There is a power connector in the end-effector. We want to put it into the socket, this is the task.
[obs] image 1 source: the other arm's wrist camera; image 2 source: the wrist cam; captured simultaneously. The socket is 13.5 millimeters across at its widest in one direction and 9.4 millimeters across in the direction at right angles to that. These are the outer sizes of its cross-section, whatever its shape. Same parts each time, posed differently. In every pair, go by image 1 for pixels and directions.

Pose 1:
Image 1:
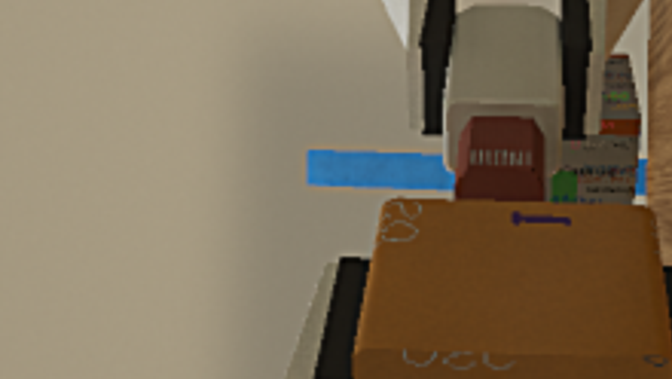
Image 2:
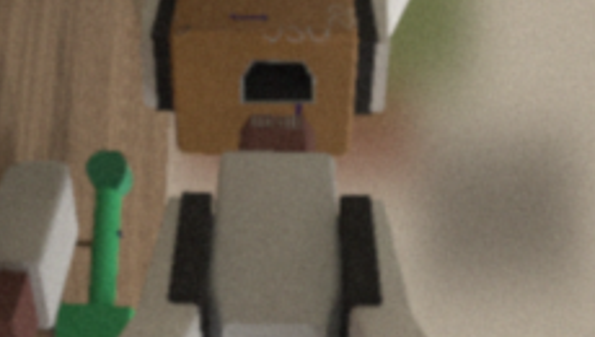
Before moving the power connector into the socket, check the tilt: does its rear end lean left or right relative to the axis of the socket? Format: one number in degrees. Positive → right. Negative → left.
0.0
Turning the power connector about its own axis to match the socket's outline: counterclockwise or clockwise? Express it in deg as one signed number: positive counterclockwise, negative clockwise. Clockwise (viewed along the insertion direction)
0.0
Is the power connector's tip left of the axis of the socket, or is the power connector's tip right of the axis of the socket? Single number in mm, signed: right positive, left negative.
0.0
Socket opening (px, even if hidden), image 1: (495, 267)
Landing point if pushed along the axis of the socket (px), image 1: (495, 267)
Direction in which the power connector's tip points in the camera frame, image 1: [-0.02, 0.50, -0.87]

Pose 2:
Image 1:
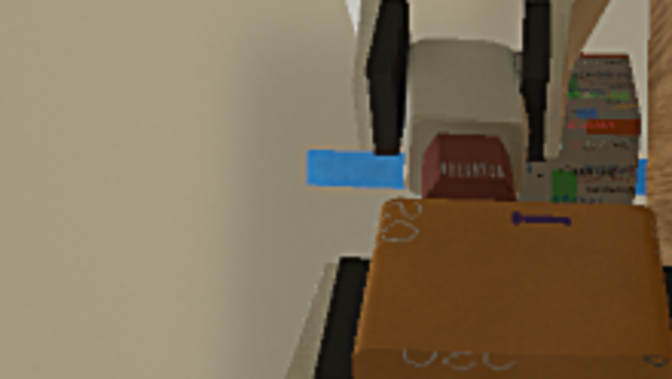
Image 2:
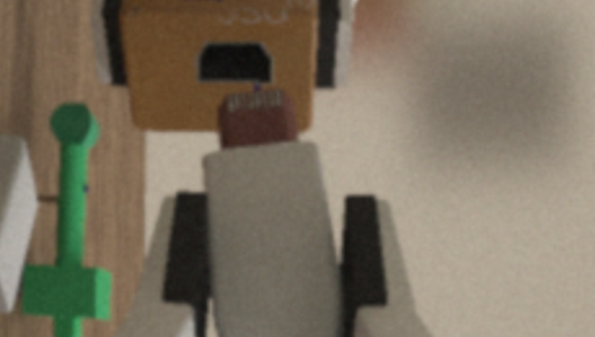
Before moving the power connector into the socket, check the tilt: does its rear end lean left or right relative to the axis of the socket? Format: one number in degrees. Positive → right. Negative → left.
-5.5
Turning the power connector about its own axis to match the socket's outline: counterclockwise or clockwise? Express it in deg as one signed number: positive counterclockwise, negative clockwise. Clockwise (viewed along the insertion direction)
-4.3
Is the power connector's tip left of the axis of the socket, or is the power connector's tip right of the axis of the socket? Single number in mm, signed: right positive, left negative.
-4.1
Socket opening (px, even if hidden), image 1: (495, 267)
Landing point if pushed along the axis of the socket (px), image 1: (465, 263)
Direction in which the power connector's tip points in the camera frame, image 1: [0.09, 0.40, -0.91]

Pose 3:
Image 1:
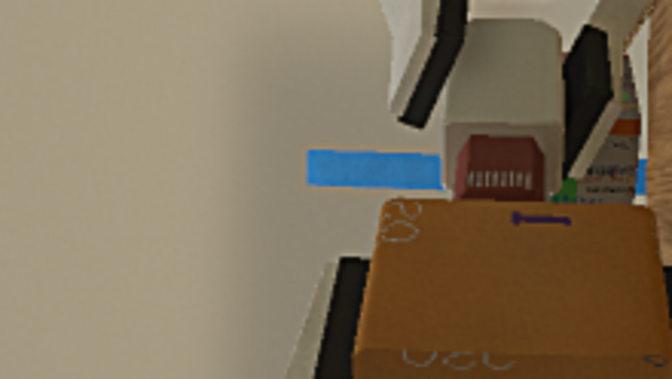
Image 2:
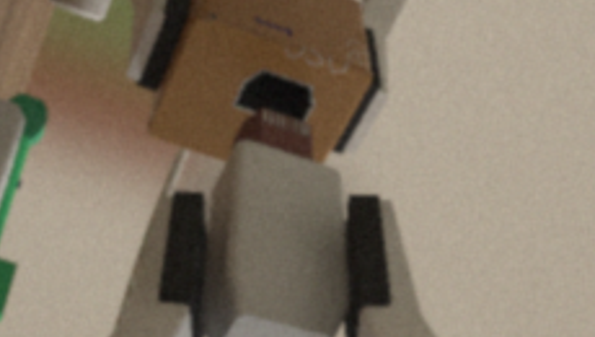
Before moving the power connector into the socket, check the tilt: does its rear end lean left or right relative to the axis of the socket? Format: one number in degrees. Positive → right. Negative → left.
0.0
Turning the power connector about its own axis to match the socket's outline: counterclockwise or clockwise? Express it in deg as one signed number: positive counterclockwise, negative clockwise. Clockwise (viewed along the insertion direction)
0.0
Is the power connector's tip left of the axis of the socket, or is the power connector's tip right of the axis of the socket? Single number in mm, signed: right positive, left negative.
0.0
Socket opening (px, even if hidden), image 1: (495, 267)
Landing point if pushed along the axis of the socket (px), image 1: (495, 267)
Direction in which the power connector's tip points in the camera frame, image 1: [-0.02, 0.50, -0.87]

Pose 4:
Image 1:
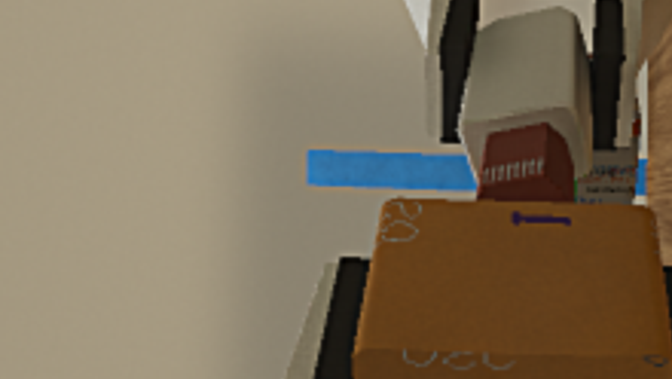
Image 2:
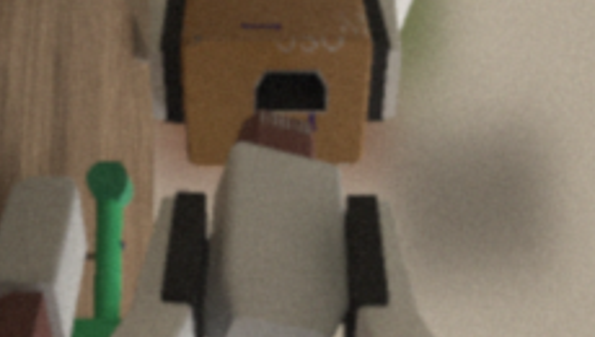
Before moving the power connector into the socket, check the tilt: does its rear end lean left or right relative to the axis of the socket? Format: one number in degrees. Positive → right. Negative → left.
2.3
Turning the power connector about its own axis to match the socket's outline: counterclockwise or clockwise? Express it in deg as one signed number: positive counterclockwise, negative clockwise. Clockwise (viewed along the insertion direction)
16.5
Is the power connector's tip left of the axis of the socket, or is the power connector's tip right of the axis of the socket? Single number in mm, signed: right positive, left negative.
3.0
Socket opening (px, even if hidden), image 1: (495, 267)
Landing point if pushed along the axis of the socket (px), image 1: (518, 267)
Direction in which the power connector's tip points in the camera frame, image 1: [-0.06, 0.50, -0.86]
